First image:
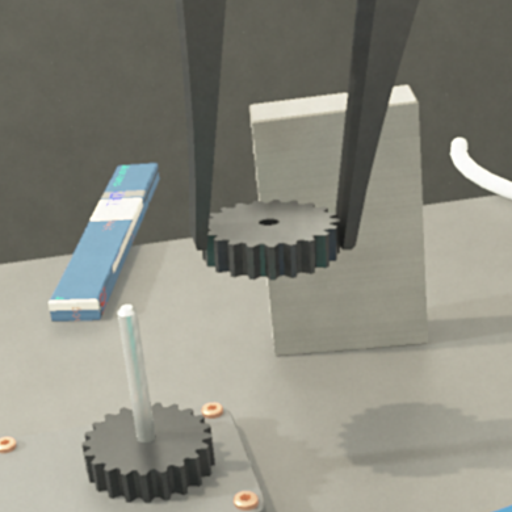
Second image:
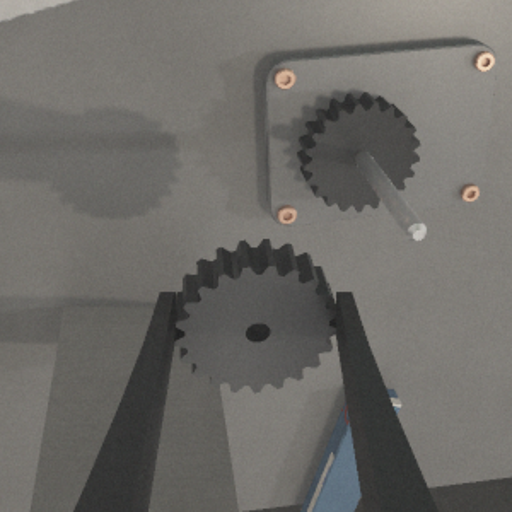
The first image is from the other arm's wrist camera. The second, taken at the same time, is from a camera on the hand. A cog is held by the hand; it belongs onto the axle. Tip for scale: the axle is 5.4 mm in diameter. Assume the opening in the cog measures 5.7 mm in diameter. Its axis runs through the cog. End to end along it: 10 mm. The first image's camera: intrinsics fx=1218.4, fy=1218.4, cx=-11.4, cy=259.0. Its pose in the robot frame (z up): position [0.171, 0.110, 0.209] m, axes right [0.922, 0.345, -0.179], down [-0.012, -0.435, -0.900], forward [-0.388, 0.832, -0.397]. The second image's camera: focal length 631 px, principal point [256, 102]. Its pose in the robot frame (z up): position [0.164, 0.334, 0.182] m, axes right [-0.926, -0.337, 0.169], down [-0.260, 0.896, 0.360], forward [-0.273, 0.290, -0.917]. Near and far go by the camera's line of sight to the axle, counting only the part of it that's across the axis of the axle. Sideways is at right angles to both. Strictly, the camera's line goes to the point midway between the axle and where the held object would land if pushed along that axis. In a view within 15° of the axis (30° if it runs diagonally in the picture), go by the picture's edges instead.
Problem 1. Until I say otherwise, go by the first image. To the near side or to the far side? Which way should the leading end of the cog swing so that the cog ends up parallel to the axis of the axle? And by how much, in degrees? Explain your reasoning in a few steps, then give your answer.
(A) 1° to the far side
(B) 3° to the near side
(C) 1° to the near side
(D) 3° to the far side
If it were straight, the cog would be seen about 65° from end-on
It's seen about 68° from end-on
Its back end leans 68 - 65 = 3° to the far side, so its leading end points to the near side
=> D
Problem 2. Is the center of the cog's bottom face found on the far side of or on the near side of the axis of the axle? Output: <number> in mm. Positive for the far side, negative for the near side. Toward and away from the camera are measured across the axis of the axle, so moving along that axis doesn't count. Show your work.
The first image: leading end at [270, 254], axle at [126, 307]
The second image: leading end at [253, 303], axle at [418, 235]
Let g be the gap along the axis, d the offset away from the first image's camera, and s the offset to the right in the first image
s ≈ 40.6 mm
In the first image it looks 8.9 mm out along the axis: 0.89 g + 0.45 d - 0.03 s = 8.9
In the second image it looks -41.3 mm across the axis (right is positive): -0.65 d - 0.76 s = -41.3
Solving: g = 3.2 mm, d = 16.1 mm
=> 16.1
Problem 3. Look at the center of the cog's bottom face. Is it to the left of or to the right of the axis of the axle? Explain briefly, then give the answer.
Leading end at [270, 254], axle at [126, 307]
Gap along the axis ≈ 3.3 mm
Pushed straight on, it lands at [271, 264]
Its miss has a component of 148.7 px right
Scale that way ≈ 3.67 px/mm
Offset = 148.7 / 3.67 = 40.5 mm
=> right
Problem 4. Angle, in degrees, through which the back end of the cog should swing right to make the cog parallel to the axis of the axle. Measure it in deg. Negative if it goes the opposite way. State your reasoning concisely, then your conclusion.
Leading end at [270, 254]
10 mm back along its center line: [268, 220]
If it were straight, that would be at [267, 221]
The difference has a component of 2.0 px right
At about 3.71 px/mm, that's 2.0 / 3.71 = 0.5 mm
Its back end leans asin(0.5 / 10) = 3° that way, so its leading end points left
=> -3
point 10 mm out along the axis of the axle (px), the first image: [121, 274]
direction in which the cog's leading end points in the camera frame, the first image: [0.12, 0.93, 0.36]
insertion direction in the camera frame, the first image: [0.18, 0.90, 0.40]
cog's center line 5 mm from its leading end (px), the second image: [255, 318]
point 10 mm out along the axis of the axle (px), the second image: [436, 259]
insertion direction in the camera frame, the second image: [-0.17, -0.36, 0.92]
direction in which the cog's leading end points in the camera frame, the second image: [-0.11, -0.41, 0.91]
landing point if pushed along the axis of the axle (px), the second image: [251, 294]
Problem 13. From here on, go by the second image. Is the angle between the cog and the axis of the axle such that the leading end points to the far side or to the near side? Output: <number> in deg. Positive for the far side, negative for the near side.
-1
